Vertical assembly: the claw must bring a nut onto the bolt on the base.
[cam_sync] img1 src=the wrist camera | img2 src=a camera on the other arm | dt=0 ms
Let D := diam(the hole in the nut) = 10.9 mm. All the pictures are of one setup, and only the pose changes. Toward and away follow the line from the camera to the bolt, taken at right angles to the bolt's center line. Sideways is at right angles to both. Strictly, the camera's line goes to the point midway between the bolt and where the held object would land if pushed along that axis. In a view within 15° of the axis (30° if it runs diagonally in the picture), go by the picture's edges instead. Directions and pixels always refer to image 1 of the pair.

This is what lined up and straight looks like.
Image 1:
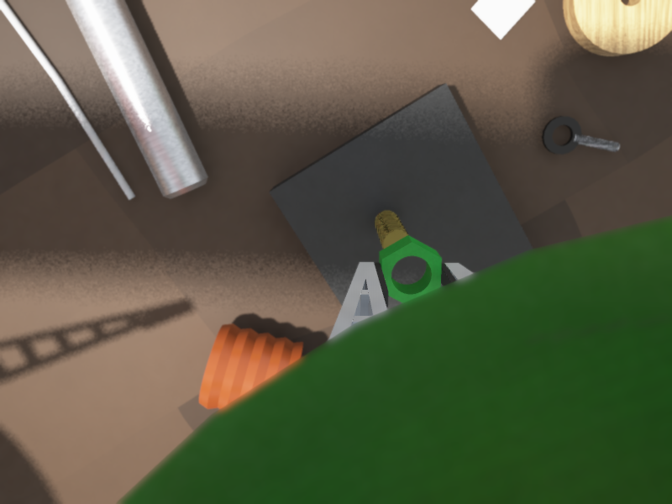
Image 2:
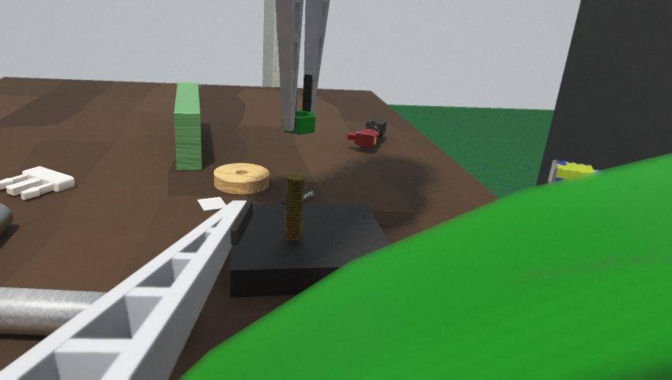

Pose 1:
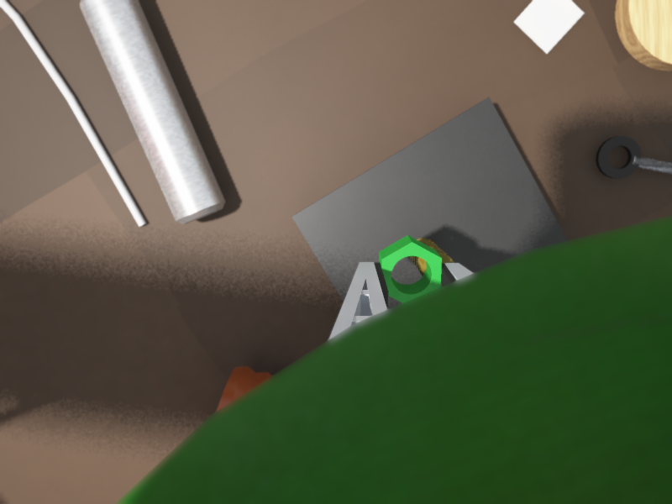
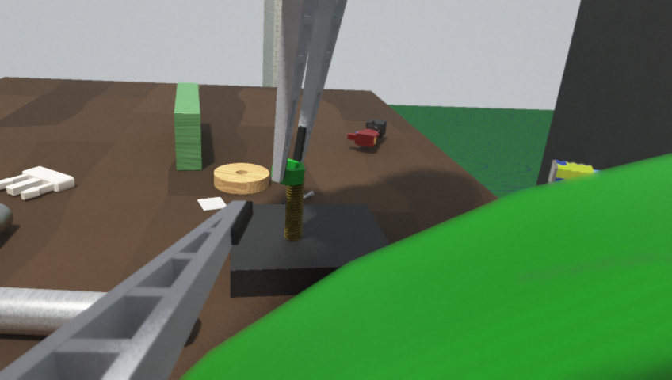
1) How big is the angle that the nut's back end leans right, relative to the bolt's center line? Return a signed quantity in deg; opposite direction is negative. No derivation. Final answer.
+2

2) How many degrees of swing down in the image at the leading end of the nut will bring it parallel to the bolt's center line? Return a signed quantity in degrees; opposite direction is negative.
+6
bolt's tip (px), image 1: [438, 269]

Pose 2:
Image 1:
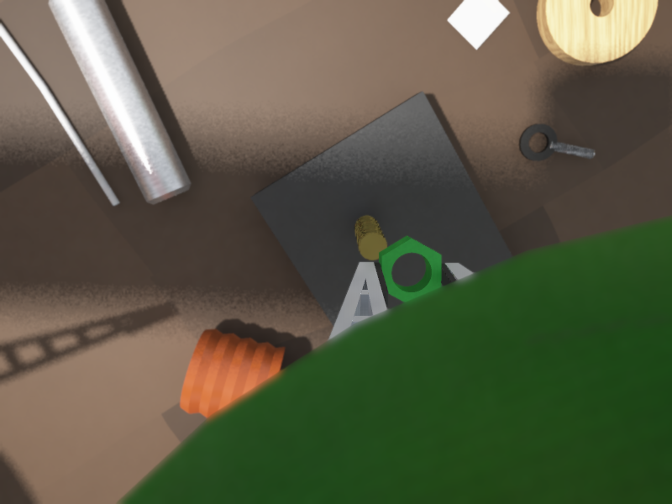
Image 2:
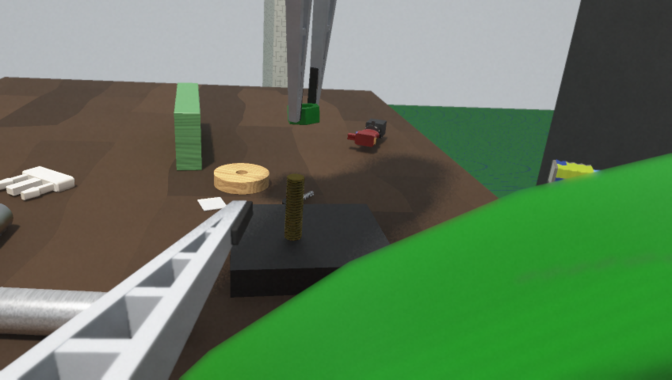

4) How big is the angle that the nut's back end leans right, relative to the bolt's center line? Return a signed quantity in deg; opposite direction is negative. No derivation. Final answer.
+1

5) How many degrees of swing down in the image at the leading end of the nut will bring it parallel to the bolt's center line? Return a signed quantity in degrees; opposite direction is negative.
-6
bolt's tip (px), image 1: [372, 246]
